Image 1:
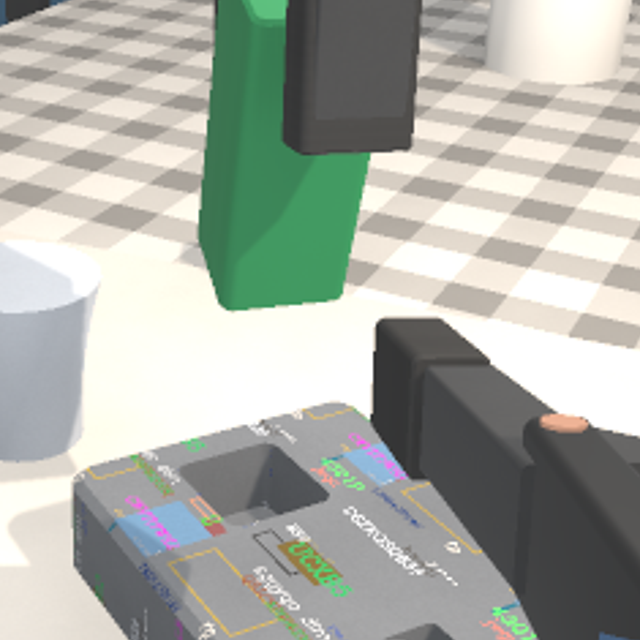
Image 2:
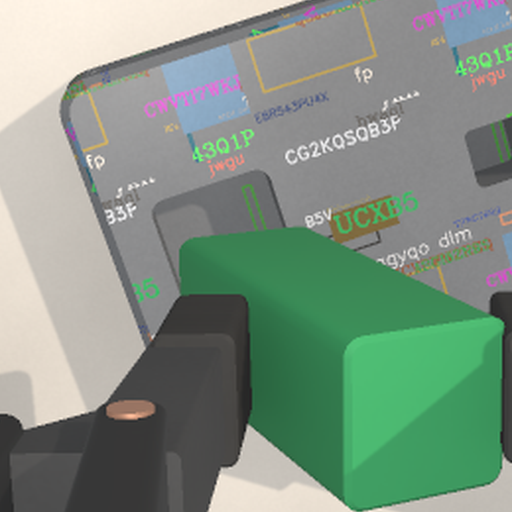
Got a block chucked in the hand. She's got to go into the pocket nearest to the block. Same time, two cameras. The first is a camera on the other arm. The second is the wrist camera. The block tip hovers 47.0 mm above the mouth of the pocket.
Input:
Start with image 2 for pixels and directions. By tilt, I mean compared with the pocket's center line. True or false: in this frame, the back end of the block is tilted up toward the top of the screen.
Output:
False

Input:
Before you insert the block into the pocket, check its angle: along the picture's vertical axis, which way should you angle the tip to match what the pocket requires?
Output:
Down

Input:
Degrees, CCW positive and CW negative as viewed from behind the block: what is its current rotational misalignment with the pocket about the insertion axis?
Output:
-16°

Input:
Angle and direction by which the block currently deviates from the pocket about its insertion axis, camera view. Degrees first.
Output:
16° clockwise

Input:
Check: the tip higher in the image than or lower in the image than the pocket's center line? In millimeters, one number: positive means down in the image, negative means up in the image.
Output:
-0.2

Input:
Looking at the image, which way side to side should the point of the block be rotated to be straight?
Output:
Right

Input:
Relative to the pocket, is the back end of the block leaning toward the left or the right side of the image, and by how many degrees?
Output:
Toward the right side, 17 degrees
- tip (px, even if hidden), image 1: (267,266)
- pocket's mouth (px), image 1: (252,482)
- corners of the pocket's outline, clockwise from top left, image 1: (173,467), (271,440), (335,498), (232,529)
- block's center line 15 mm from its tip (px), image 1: (277,201)
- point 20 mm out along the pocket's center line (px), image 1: (258,395)
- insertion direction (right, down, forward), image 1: [0.00, 0.87, 0.48]
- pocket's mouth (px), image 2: (227,242)
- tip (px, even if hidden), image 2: (247,300)
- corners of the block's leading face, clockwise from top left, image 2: (181,242), (307,228), (309,354), (186,373)
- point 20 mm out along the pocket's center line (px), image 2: (234,265)
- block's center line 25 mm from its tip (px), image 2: (314,343)
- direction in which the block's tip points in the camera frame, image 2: [-0.46, -0.26, 0.85]
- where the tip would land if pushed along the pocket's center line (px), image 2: (227,241)
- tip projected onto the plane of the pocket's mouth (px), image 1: (253,482)

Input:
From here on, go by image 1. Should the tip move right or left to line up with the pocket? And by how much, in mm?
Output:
left, 0.2 mm
